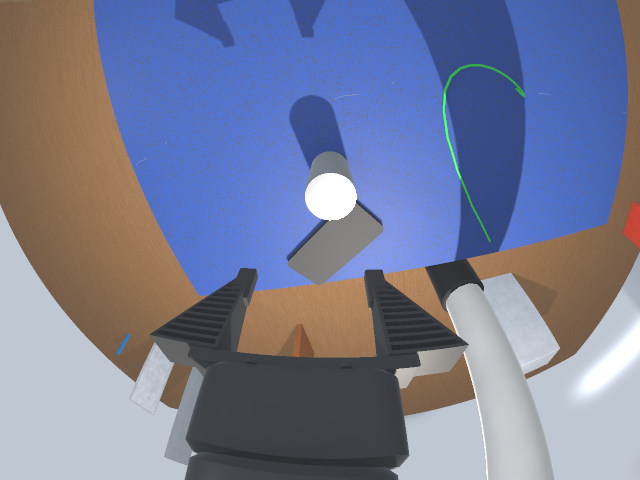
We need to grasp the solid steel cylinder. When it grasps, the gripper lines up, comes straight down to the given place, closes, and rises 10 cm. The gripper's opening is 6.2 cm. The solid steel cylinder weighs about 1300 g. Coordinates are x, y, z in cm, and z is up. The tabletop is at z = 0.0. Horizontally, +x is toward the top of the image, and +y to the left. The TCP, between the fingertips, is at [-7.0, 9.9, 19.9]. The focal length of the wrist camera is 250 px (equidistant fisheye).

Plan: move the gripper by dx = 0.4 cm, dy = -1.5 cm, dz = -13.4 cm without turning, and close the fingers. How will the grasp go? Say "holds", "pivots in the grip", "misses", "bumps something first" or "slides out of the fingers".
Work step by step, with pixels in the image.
Open fingertips: [302, 185] and [362, 185]
Their height above the table: 6.5 cm
Way in: clear.
The fingers overlap it by 2.6 cm from their tips.
Width at the pads: 4.8 cm
Once gripped, the pads press on it head-on.
Weight: about 1300 g
Center of mass: [330, 181], 0.3 cm horizontally from the middle of where it's gripped
The pads can hold that.
Answer: holds

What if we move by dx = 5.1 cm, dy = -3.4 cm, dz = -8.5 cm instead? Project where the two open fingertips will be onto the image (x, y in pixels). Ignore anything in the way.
[320, 151] and [398, 153]

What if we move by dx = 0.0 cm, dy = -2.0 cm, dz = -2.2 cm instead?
[294, 252] and [389, 252]

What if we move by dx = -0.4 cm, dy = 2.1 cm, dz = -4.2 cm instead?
[244, 239] and [327, 239]

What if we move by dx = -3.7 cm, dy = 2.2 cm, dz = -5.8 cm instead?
[255, 261] and [326, 262]

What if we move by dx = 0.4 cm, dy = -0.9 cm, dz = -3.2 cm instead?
[280, 238] and [372, 238]

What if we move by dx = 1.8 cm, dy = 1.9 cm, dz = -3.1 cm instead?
[237, 219] and [331, 219]

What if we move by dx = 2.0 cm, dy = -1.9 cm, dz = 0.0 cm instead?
[286, 245] and [402, 246]

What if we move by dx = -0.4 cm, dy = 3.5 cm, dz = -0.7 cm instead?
[210, 267] and [304, 270]
